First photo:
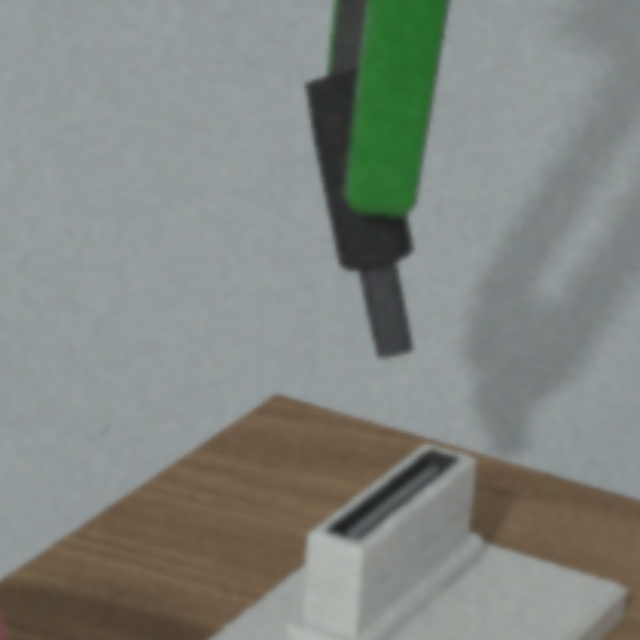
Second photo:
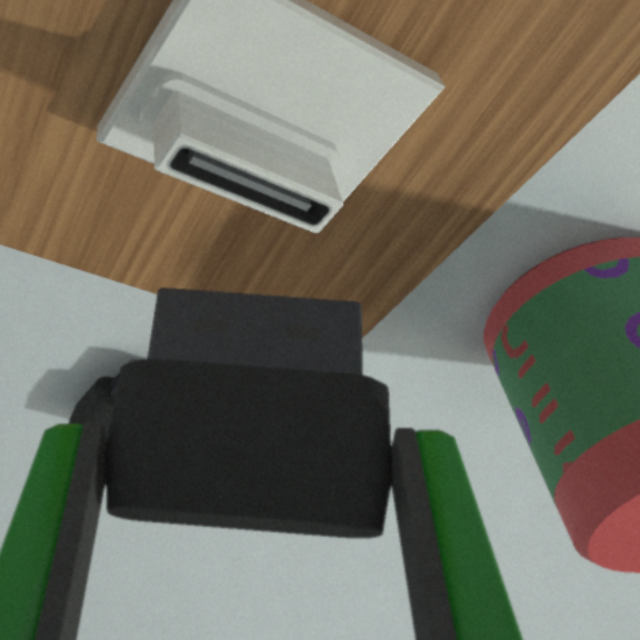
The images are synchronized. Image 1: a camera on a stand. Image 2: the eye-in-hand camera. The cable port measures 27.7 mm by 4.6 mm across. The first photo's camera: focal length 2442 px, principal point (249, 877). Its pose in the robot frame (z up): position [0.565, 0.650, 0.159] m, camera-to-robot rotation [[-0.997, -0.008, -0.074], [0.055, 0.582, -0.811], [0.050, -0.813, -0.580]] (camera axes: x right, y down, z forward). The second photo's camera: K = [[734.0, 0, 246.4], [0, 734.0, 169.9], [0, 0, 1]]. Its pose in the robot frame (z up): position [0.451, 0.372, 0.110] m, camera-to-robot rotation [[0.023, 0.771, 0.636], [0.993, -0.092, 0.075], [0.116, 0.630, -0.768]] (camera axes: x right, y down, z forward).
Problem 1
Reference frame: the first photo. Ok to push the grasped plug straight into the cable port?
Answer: Not yet. Swing the grasped plug's back end 16.2 degrees right and 9.0 degrees toward the camera, pivoting on its leading end. Twist it 31.8 degrees clockwise, as seen from its back end. Move the grasped plug 2.5 mm right and 1.4 mm toward the camera. Then push it straight in.
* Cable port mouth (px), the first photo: (395, 493)
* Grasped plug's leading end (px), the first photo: (389, 329)
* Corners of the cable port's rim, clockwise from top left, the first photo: (323, 531), (430, 448), (462, 458), (357, 542)
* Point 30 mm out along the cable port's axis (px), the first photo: (417, 258)
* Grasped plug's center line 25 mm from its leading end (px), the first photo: (346, 115)
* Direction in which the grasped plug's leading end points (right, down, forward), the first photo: [0.22, 0.88, 0.42]
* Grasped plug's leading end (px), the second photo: (259, 300)
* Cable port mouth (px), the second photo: (253, 188)
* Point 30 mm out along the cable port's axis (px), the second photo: (282, 345)
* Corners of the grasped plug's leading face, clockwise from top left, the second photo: (157, 286), (362, 300), (358, 314), (159, 300)
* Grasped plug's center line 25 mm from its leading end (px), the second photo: (245, 498)
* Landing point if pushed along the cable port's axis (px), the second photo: (242, 200)
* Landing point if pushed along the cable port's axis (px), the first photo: (375, 487)

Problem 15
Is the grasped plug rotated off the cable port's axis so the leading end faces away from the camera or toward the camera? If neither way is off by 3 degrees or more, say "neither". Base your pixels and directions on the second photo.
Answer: Toward
